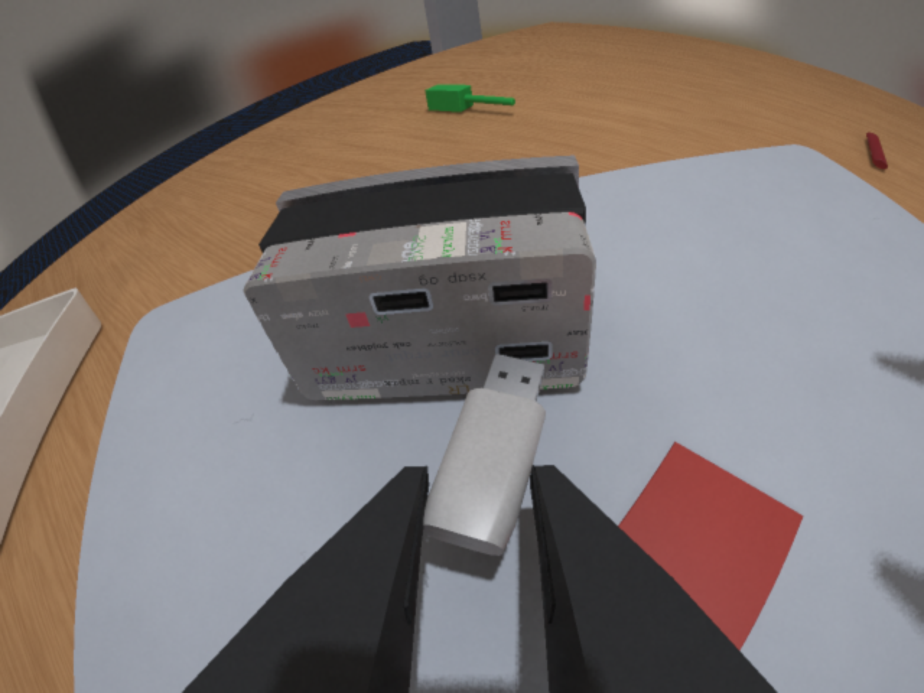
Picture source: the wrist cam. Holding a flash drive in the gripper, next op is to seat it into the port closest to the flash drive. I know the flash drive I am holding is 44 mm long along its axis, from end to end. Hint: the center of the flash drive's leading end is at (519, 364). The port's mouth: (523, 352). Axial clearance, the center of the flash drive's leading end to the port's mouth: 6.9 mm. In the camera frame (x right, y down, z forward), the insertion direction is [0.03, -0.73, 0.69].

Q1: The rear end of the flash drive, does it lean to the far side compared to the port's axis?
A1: Yes

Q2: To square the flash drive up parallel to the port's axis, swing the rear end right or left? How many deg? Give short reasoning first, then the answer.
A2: Tip at (519, 364)
30 mm back along its center line: (483, 477)
If it were straight, that would be at (526, 479)
The difference has a component of 43.0 px left
At about 5.04 px/mm, that's 43.0 / 5.04 = 8.5 mm
Its rear end leans asin(8.5 / 30) = 16° that way, so its tip points right
=> Right, 16°

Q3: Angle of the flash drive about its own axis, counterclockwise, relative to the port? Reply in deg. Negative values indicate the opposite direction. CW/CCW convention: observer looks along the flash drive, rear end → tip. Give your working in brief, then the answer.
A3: Across its tip, its midline runs from (495, 359) to (544, 370)
Matched to the port, that would run from (495, 360) to (544, 368)
So it's rolled about 6° clockwise
=> -6

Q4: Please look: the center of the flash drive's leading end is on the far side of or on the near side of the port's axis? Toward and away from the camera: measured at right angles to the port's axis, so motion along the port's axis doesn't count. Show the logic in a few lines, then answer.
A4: Tip at (519, 364), port at (523, 352)
Gap along the axis ≈ 6.9 mm
Pushed straight in, it lands at (518, 343)
Its miss has a component of 9.2 px to the near side
Scale that way ≈ 2.76 px/mm
Offset = 9.2 / 2.76 = 3.3 mm
=> Near side

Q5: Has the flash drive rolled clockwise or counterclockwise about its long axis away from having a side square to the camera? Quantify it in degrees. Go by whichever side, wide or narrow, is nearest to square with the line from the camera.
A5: Counterclockwise, 7°

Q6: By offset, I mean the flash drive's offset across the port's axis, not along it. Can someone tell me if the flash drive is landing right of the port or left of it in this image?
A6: It's landing left of it.
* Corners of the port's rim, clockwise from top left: (498, 347), (548, 343), (548, 357), (499, 360)
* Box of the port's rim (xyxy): [498, 343, 548, 360]
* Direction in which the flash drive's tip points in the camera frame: [0.31, -0.73, 0.60]
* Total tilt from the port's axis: 17°
